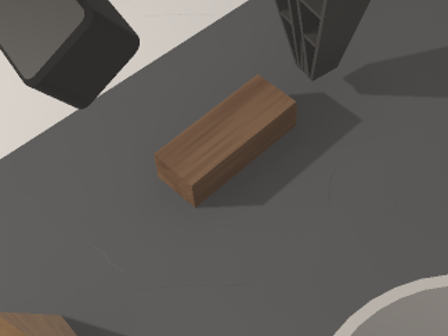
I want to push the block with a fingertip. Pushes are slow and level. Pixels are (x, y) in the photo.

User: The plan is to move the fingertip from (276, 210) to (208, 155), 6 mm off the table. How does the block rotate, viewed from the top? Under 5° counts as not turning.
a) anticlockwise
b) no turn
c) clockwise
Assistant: c
